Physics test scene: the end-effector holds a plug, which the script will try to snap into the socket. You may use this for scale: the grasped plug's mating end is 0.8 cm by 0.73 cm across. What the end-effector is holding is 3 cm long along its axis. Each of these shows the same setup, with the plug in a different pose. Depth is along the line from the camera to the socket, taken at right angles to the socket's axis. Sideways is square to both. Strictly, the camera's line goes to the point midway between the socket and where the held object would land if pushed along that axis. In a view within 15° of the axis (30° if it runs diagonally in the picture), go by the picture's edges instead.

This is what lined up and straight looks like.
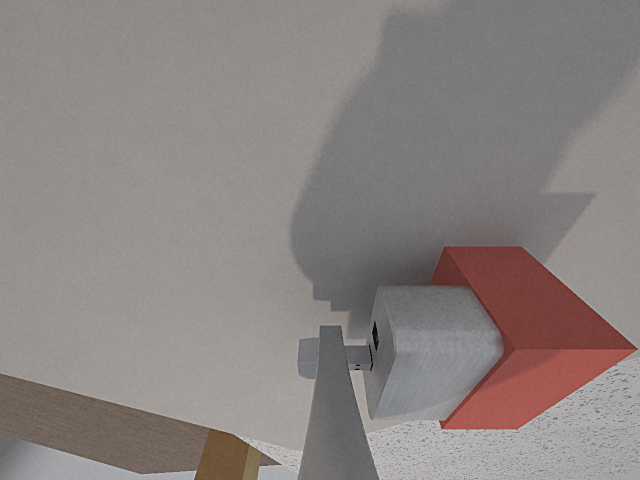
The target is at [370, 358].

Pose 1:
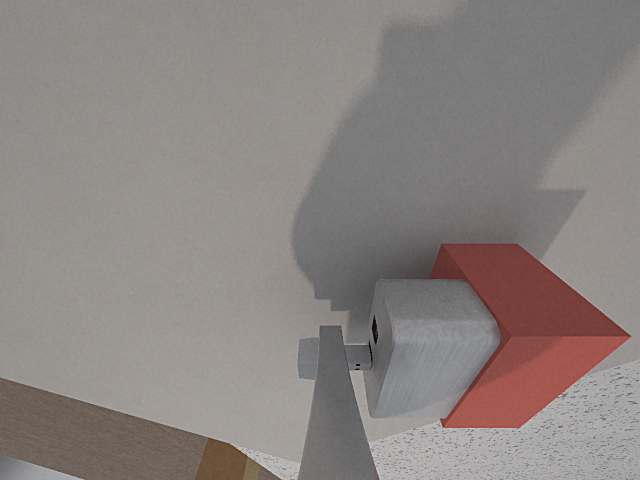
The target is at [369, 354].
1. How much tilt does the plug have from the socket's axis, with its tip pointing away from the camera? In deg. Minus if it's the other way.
0
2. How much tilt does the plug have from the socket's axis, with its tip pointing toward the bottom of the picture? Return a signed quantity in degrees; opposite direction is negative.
0
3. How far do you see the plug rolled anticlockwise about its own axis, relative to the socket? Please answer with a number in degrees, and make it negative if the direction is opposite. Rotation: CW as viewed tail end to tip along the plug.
-1
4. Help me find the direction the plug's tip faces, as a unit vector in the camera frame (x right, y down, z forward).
[1.00, 0.00, 0.00]

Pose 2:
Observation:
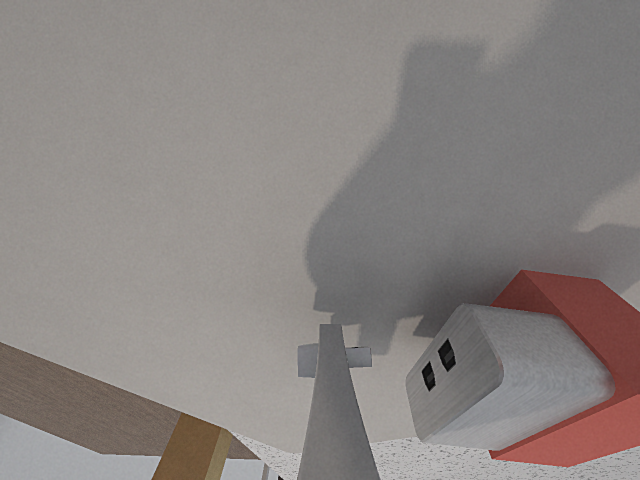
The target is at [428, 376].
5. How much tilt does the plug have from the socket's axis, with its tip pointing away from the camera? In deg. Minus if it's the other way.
-8
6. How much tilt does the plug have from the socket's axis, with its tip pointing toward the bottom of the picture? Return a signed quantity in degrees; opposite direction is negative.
-9
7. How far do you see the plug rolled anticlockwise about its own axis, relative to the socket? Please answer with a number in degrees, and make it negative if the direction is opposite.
-32
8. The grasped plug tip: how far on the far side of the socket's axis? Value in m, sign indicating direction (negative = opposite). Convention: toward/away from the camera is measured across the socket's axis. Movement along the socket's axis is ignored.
0.0041
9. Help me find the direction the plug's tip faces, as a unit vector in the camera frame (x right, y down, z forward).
[1.00, -0.06, -0.02]

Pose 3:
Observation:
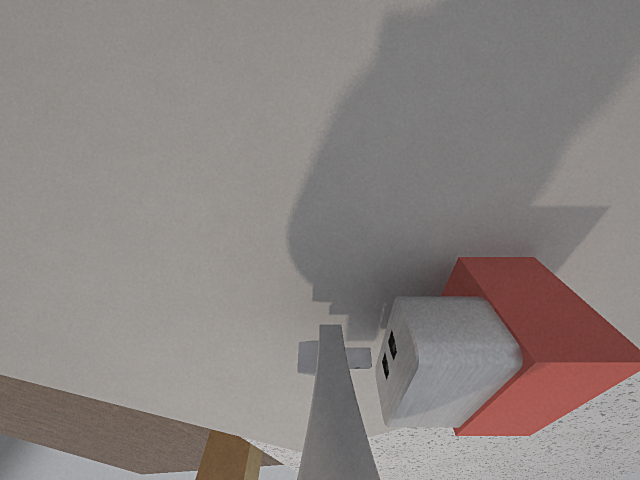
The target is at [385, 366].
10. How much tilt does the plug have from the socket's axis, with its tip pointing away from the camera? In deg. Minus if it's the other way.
0
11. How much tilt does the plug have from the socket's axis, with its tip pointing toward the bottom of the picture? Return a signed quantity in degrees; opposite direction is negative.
0
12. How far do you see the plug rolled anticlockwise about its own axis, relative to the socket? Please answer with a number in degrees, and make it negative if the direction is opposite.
-19
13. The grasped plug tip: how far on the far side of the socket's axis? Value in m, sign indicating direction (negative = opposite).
-0.0040
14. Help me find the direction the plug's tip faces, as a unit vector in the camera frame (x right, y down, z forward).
[1.00, 0.00, 0.00]

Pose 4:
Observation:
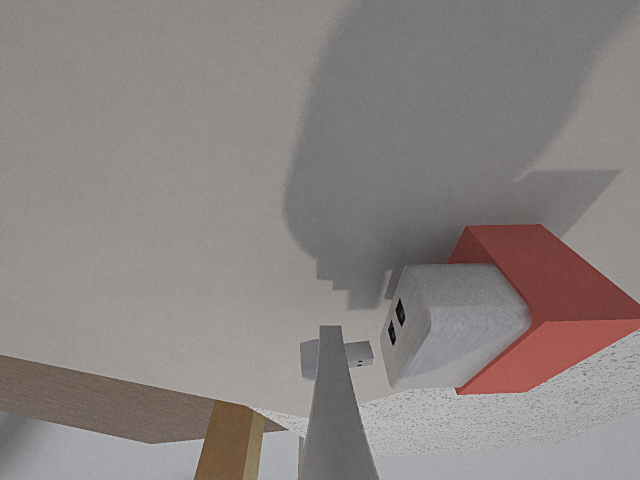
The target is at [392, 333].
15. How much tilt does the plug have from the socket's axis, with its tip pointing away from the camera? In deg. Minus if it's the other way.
2
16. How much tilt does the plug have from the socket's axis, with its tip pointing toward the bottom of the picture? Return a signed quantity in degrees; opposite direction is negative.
-5
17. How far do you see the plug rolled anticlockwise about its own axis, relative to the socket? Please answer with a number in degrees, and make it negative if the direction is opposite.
5
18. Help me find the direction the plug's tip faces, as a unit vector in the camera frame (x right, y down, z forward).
[0.99, -0.08, 0.10]

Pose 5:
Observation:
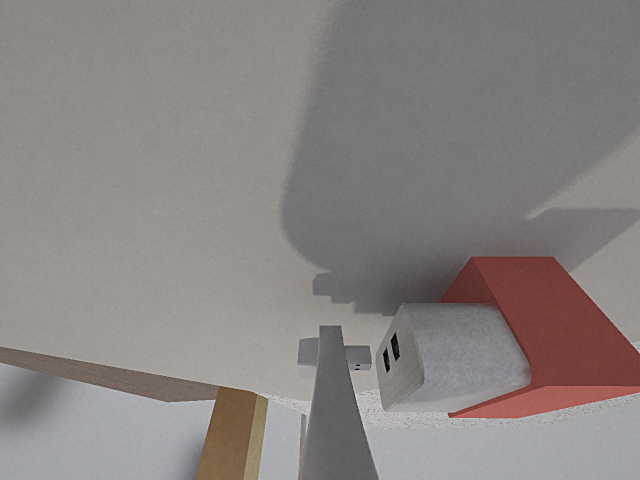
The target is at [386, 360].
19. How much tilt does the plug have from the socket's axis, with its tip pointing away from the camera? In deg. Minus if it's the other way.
0
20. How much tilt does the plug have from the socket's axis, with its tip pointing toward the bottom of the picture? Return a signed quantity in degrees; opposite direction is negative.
0
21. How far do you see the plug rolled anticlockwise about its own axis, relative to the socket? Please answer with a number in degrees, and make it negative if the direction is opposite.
10
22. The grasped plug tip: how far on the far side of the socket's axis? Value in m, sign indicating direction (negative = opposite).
-0.0042
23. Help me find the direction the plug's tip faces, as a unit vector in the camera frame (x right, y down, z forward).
[1.00, 0.00, 0.00]

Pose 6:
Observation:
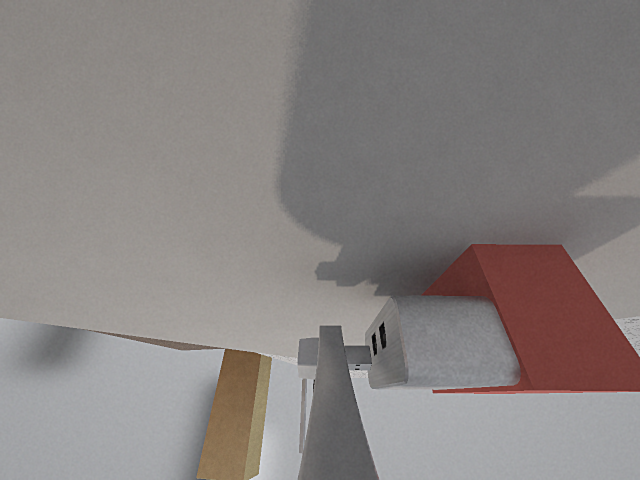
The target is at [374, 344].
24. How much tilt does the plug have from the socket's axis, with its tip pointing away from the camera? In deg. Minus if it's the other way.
0
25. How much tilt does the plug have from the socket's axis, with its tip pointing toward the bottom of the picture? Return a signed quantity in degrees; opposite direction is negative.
0
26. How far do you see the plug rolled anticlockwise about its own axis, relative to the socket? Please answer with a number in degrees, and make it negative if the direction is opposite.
20
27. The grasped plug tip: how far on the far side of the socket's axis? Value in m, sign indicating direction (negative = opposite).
-0.0001
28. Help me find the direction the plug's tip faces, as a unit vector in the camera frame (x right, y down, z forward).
[1.00, 0.01, 0.00]

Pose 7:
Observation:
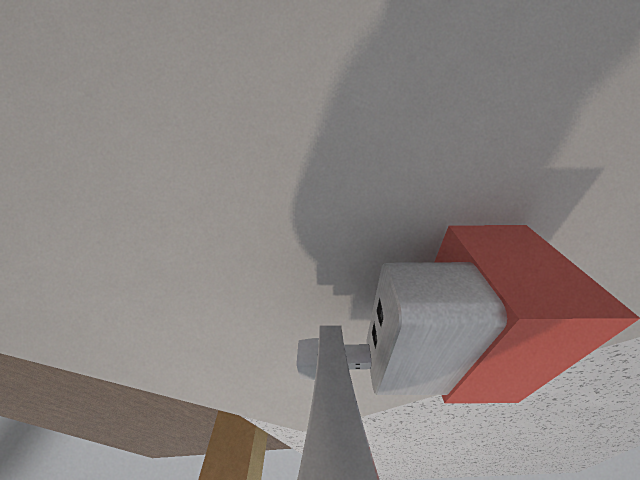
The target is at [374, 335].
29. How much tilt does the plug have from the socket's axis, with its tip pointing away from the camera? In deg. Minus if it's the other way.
-3
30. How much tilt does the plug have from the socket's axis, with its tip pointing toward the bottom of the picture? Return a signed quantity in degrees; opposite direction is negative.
-1
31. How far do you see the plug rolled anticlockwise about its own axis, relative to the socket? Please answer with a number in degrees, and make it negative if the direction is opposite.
2
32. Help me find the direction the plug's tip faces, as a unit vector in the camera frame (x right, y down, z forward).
[1.00, -0.05, -0.04]
